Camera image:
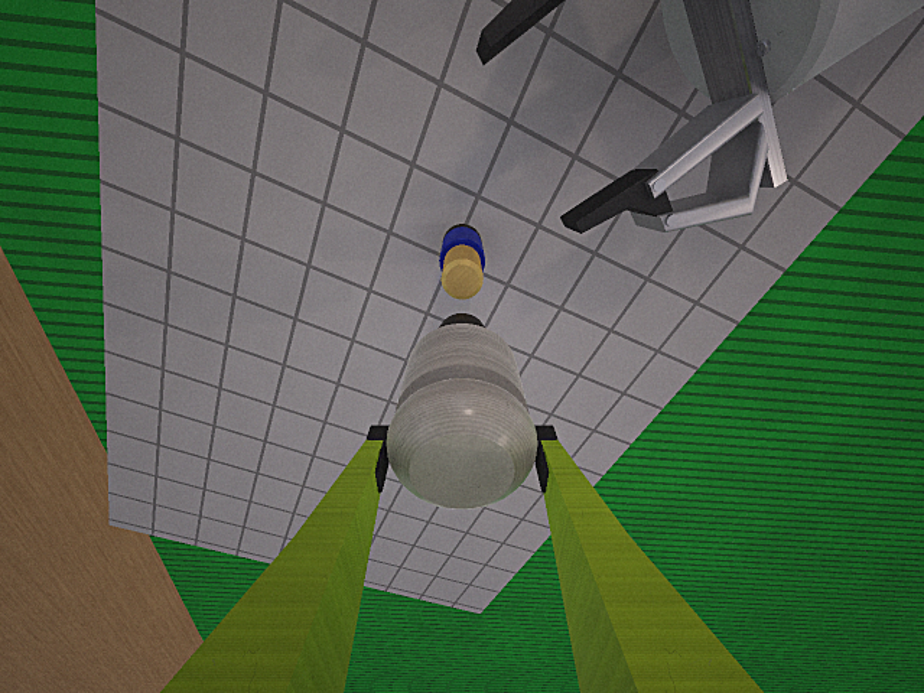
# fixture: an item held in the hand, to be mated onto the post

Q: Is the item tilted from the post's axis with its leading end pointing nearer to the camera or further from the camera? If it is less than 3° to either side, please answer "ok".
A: ok
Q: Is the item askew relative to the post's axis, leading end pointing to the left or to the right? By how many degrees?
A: 0°
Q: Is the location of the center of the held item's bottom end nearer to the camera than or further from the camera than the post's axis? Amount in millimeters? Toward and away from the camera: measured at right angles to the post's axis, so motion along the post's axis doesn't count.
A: 26 mm further
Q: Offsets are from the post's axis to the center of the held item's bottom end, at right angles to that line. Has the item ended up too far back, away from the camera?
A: Yes
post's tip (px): [462, 281]
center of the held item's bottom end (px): [461, 335]
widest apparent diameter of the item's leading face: 48 px
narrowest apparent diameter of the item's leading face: 43 px
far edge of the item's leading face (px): [461, 355]
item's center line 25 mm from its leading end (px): [461, 361]
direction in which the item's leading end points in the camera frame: [0.00, -0.47, 0.88]
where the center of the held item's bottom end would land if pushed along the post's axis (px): [461, 334]
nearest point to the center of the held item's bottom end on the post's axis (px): [462, 281]
